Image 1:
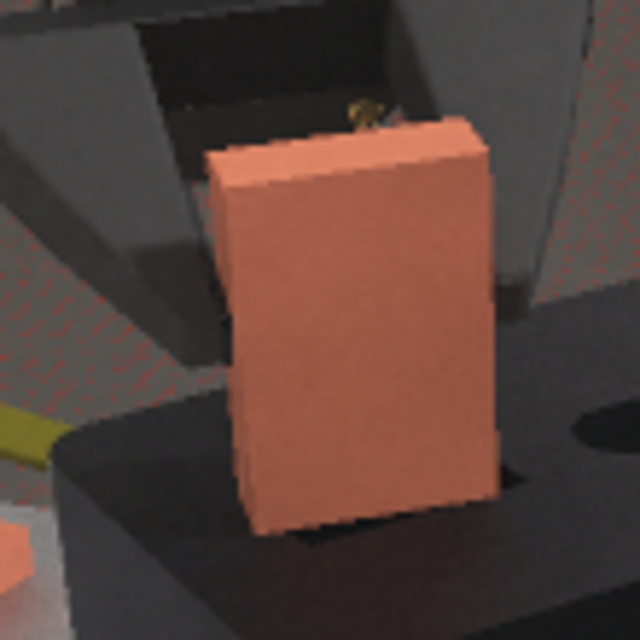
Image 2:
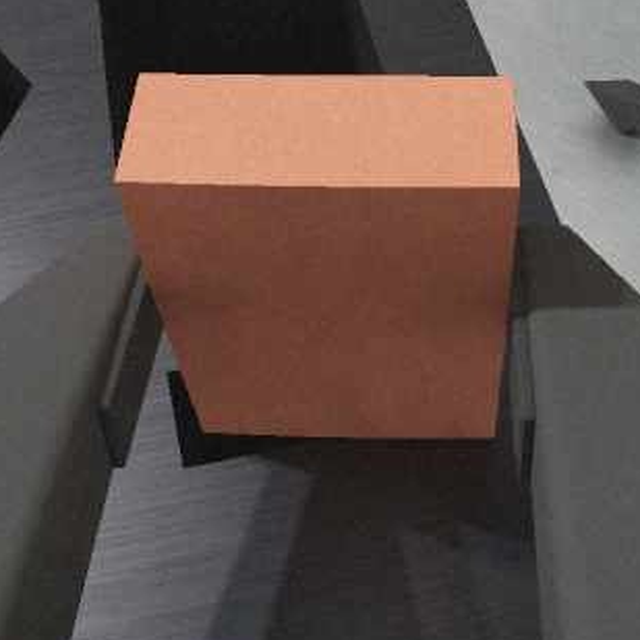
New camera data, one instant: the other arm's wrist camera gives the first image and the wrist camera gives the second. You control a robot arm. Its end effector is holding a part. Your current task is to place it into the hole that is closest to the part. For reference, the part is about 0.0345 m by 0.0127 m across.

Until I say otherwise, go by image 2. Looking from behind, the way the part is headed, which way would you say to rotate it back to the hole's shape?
Counterclockwise.
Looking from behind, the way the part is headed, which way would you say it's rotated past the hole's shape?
Clockwise.
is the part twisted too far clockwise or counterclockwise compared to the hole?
clockwise
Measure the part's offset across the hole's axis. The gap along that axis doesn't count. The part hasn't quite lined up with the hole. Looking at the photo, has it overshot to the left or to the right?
It has overshot to the right.
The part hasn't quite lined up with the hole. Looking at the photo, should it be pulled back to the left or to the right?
It should be pulled back to the left.
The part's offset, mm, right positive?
4.1 mm
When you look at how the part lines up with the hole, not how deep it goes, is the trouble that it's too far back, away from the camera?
No
